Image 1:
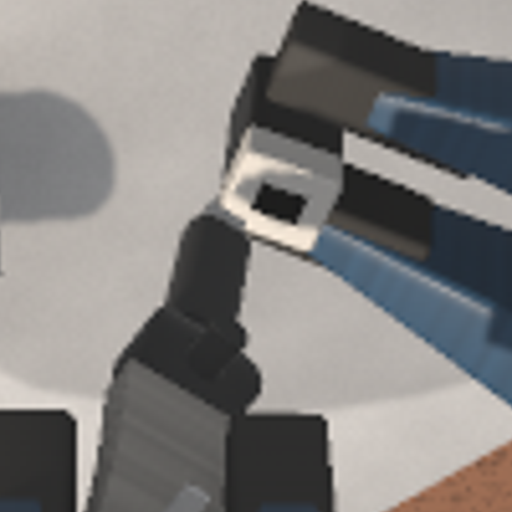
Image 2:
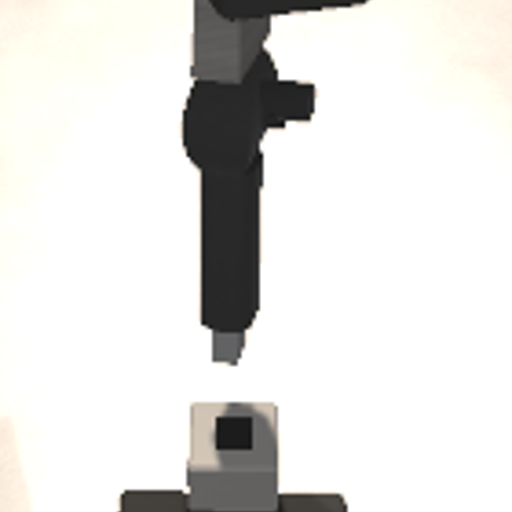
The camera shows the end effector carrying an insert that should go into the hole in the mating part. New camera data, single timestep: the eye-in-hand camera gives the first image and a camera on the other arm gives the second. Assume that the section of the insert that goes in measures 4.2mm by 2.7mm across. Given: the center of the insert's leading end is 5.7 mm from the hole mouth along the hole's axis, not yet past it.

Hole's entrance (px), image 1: [279, 204]
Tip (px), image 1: [221, 218]
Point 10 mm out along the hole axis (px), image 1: [275, 255]
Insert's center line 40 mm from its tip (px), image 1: [169, 464]
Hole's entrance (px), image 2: [233, 433]
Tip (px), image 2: [229, 353]
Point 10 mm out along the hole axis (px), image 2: [235, 355]
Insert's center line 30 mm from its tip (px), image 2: [232, 82]
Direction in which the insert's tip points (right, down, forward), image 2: [-0.02, 0.78, 0.62]
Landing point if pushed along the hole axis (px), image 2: [229, 396]
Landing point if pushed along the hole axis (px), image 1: [224, 189]
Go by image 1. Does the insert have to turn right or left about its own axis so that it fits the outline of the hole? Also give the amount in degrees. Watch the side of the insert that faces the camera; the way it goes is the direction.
Can't tell exactly from this view: probably between 25° left and 5° right. I'd look again from closer, or from another side.
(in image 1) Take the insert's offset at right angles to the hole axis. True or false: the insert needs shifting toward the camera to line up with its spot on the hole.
False
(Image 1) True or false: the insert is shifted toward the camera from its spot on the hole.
True
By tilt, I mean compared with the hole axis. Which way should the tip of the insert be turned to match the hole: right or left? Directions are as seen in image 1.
Left
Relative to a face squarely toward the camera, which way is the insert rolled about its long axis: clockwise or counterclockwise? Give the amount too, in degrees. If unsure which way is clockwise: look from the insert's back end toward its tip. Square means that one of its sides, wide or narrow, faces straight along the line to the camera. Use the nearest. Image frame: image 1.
Can't tell exactly from this view: somewhere between 43° clockwise and 8° clockwise. A closer look or another angle would help.
